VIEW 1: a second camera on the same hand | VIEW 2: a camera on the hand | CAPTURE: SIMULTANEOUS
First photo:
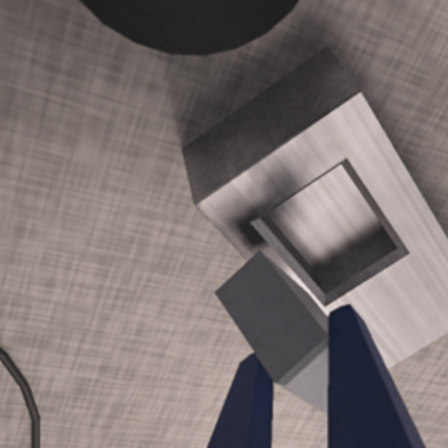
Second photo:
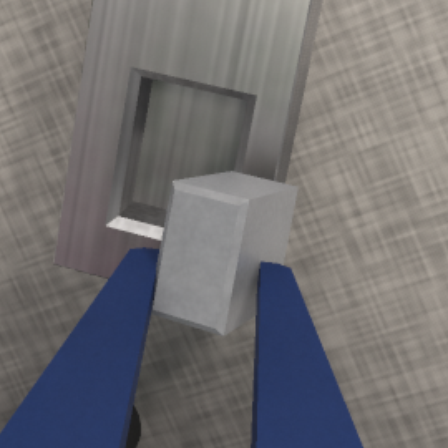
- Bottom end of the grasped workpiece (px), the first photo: (261, 289)
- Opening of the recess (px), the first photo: (334, 238)
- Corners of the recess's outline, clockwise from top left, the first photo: (261, 223), (343, 168), (400, 252), (327, 299)
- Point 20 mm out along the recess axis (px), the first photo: (367, 304)
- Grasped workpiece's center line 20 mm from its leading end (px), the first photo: (316, 363)
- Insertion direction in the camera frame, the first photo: [-0.25, -0.61, 0.75]
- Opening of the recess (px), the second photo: (178, 162)
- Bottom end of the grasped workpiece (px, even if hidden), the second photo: (255, 235)
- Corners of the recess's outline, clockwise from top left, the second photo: (138, 78), (245, 102), (218, 245), (115, 219)
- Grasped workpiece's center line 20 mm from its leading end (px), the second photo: (207, 253)
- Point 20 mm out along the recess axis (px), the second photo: (142, 203)
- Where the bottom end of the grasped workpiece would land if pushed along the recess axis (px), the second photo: (264, 217)
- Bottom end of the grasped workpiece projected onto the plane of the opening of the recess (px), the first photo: (253, 264)
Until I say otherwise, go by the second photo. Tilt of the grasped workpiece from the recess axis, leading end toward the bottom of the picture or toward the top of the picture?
Down
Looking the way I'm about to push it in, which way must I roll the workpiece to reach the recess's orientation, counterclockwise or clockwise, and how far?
Clockwise, 3.0°.
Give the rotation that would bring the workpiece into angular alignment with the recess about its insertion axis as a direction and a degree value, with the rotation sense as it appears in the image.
clockwise 3.0 deg
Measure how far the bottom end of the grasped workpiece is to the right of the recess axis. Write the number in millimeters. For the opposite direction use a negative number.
14.1
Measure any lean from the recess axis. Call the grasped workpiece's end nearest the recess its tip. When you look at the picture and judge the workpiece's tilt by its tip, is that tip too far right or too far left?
The tip is too far right.
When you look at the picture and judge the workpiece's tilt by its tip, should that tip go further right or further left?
The tip should go further left.
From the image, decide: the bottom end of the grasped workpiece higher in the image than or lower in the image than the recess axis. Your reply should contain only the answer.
Lower
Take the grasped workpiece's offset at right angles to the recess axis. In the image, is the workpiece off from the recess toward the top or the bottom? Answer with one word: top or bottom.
bottom
